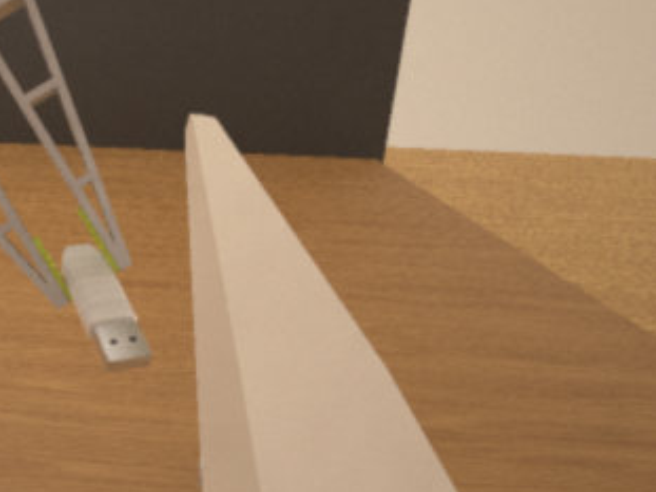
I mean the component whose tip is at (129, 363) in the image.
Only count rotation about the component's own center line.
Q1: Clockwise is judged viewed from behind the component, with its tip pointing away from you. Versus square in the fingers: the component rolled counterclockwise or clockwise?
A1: counterclockwise

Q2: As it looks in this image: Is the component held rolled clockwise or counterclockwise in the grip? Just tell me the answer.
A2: clockwise
